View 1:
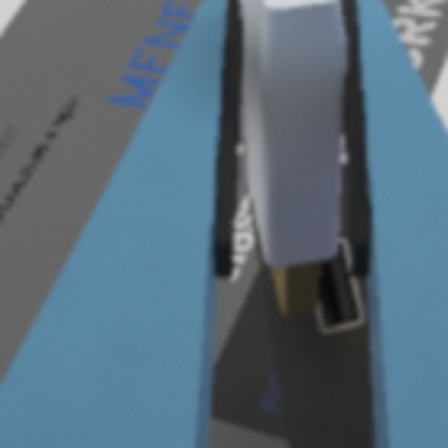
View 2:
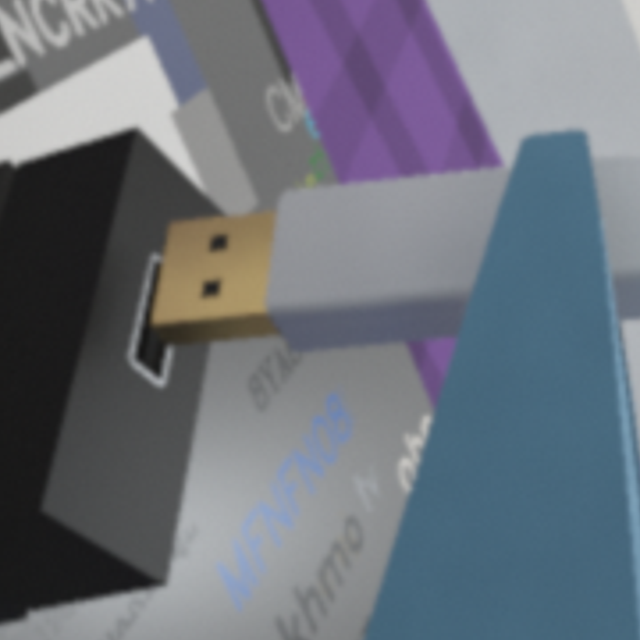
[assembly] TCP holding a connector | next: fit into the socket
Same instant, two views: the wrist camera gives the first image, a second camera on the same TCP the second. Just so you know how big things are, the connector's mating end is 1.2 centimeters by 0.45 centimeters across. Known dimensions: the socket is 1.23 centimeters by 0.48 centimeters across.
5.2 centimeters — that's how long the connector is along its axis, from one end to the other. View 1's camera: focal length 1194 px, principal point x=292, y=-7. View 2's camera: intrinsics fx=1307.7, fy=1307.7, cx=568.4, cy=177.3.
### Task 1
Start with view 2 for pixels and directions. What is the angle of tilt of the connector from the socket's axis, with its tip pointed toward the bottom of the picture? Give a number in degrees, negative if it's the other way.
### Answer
-9

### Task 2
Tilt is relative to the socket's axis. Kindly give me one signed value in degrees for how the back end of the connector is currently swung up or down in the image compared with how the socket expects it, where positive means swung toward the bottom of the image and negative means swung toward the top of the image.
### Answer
+9°

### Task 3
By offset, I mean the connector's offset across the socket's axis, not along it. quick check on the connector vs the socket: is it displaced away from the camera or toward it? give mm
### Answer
toward the camera, 3.4 mm

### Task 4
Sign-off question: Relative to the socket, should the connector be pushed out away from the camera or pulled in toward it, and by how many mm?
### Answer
Out away from the camera, 3.4 mm

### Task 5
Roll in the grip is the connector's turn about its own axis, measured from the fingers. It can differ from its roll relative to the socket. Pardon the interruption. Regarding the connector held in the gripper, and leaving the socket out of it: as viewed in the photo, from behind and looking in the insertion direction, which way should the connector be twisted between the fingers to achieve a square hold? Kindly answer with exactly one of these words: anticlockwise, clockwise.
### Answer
clockwise

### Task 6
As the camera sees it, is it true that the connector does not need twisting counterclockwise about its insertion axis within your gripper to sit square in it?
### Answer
Yes

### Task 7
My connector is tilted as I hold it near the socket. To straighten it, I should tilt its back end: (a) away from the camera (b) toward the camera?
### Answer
b

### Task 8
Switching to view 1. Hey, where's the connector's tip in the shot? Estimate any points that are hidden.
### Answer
x=291, y=274

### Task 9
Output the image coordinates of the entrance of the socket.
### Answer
x=333, y=284

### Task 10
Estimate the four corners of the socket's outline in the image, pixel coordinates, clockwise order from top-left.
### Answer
x=308, y=250, x=342, y=241, x=361, y=320, x=324, y=330

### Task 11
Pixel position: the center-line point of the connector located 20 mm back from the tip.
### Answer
x=291, y=174

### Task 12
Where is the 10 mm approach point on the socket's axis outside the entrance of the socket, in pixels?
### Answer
x=317, y=242

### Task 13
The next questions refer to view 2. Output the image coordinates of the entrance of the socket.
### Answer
x=157, y=319

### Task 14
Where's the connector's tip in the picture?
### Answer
x=167, y=283

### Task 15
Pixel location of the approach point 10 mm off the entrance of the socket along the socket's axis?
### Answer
x=241, y=297

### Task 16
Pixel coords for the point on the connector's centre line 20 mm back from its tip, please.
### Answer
x=364, y=263

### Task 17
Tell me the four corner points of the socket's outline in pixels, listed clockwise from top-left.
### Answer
x=154, y=257, x=181, y=281, x=161, y=382, x=132, y=359

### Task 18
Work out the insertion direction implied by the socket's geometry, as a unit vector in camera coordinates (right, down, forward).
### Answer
[-0.93, 0.25, 0.27]

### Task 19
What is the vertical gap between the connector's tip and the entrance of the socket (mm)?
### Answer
4.4

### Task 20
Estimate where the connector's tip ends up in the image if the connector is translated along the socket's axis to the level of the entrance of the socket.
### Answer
x=130, y=293

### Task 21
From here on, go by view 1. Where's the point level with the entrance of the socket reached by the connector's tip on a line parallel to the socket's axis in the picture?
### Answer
x=299, y=292

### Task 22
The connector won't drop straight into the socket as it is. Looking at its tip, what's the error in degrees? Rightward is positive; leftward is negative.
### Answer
-13°

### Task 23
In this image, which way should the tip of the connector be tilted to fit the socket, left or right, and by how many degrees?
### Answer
Right, 13 degrees
